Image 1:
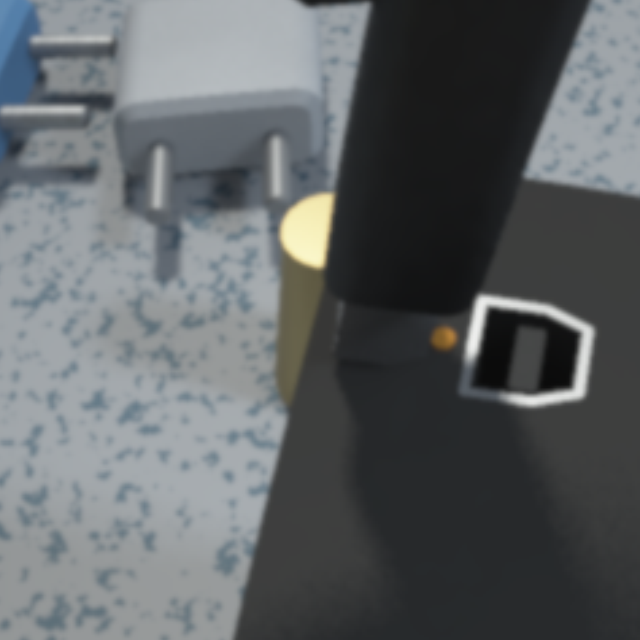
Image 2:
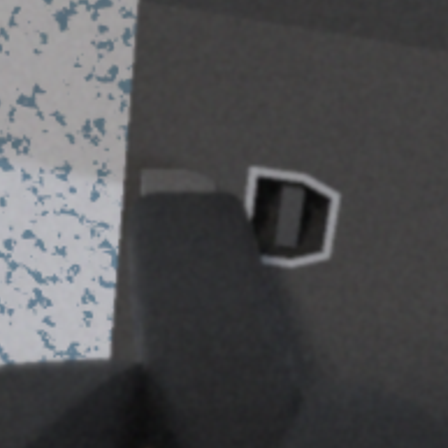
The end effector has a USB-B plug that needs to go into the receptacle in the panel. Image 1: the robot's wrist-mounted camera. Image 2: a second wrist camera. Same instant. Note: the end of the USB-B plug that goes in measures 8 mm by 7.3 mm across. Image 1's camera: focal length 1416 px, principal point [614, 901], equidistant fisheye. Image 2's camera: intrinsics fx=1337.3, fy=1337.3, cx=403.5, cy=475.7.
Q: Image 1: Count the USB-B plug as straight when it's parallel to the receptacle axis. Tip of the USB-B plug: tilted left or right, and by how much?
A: Left by 8°

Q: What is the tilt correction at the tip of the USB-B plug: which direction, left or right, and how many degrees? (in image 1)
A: Right, 8°

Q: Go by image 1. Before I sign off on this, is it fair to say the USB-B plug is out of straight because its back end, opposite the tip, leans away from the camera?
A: No

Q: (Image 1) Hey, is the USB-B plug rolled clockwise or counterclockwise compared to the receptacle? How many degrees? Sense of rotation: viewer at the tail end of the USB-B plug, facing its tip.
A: 6° counterclockwise

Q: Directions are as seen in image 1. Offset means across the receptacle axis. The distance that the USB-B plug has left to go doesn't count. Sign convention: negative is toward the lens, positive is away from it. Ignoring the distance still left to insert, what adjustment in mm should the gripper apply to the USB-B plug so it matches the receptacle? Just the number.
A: -1.5
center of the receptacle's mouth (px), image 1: [528, 352]
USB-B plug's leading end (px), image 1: [383, 323]
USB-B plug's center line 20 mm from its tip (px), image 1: [424, 166]
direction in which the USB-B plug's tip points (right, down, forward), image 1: [-0.27, 0.17, 0.95]
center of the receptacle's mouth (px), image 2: [289, 220]
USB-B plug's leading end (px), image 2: [177, 204]
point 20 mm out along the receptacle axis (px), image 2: [293, 297]
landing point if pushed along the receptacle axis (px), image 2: [178, 201]
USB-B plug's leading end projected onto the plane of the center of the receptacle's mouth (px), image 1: [383, 329]

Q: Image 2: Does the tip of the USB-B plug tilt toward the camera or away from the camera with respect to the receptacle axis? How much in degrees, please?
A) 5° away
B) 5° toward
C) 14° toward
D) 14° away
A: B

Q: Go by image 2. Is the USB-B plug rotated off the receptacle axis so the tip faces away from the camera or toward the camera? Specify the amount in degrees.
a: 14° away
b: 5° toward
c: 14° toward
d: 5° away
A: b
